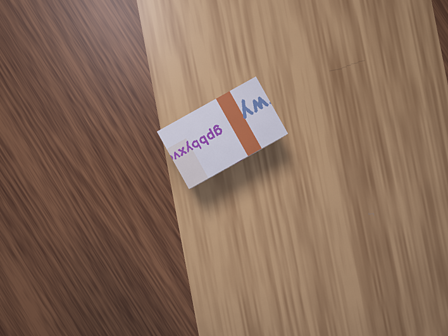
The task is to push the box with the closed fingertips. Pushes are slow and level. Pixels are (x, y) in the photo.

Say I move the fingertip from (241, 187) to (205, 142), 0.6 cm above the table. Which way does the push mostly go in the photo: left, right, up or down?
up

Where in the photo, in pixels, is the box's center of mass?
(221, 135)

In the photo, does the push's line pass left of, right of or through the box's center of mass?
Left of it

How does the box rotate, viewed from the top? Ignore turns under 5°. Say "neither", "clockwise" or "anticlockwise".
clockwise
